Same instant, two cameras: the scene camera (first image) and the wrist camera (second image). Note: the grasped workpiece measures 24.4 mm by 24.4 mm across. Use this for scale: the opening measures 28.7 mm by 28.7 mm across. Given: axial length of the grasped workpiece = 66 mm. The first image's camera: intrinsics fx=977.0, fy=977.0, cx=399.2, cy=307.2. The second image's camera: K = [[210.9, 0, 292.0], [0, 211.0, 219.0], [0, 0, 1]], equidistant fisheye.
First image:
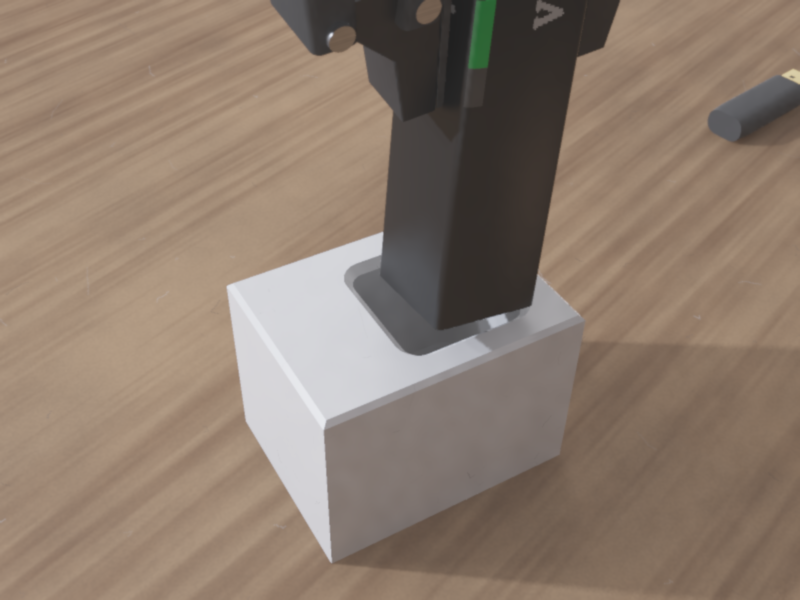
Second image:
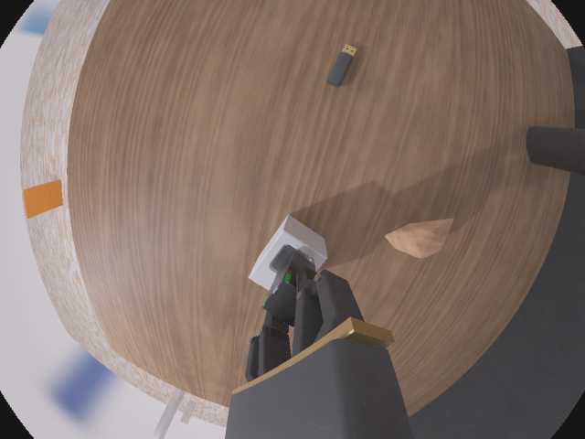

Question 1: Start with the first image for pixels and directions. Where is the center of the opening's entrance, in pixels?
(435, 289)
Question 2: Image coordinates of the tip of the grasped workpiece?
(454, 291)
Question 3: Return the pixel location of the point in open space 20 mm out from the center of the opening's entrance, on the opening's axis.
(439, 216)
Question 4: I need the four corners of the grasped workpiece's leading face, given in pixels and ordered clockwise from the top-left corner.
(380, 275), (469, 255), (531, 306), (437, 331)
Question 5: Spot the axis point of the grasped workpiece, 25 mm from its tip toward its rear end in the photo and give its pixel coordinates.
(468, 184)
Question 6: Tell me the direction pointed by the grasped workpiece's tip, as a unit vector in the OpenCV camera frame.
[-0.08, 0.84, 0.54]
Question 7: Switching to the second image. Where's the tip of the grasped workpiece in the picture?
(296, 268)
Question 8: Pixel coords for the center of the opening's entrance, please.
(291, 264)
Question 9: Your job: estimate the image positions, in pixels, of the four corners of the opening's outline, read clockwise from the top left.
(287, 244), (314, 261), (295, 283), (269, 267)
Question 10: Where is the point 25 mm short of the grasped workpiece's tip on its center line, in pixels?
(294, 279)
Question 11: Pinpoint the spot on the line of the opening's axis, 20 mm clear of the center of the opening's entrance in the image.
(289, 276)
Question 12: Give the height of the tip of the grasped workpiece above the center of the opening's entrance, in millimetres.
3
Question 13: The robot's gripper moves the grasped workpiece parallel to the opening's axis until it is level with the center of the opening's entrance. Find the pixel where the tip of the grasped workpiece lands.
(297, 266)
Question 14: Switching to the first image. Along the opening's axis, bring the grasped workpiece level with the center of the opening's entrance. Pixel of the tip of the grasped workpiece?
(454, 301)
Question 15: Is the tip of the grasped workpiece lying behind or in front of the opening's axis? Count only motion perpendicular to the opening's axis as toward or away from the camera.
In front
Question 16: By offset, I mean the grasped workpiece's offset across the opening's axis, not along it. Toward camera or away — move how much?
3 mm away from the camera.
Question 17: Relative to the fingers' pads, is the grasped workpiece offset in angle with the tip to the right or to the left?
Left
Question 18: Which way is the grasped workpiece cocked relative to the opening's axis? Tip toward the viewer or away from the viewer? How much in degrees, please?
10 degrees toward
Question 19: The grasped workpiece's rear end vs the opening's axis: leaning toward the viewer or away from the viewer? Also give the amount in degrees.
10 degrees away
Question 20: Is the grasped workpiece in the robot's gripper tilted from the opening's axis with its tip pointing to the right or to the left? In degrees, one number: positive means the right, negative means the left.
-3
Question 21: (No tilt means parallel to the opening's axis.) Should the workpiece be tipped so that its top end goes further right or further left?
left
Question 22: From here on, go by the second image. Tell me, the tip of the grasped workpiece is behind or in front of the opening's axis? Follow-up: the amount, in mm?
1 mm behind
